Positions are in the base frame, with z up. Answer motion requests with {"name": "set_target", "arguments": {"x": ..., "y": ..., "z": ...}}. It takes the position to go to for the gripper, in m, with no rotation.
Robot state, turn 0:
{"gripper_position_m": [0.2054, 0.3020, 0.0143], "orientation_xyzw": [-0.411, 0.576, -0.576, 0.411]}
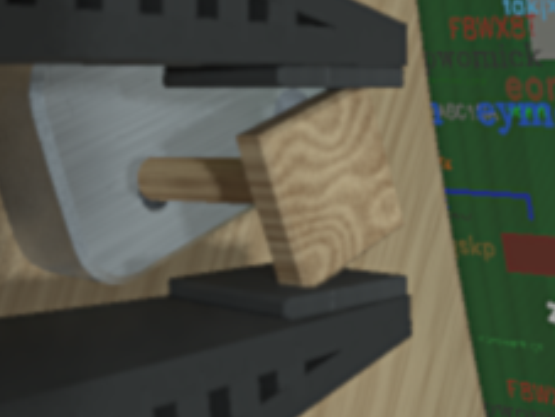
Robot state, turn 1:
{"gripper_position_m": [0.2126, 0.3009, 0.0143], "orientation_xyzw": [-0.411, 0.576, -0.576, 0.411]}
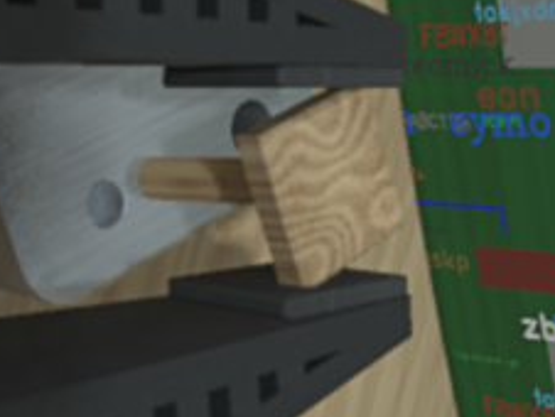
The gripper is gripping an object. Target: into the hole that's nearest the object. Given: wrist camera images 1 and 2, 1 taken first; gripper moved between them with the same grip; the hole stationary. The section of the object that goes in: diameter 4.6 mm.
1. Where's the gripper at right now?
[0.2126, 0.3009, 0.0143]

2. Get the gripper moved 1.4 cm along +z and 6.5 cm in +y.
{"name": "set_target", "arguments": {"x": 0.2126, "y": 0.3659, "z": 0.0283}}

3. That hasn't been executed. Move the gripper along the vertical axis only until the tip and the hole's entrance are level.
{"name": "set_target", "arguments": {"x": 0.2126, "y": 0.3009, "z": 0.0076}}
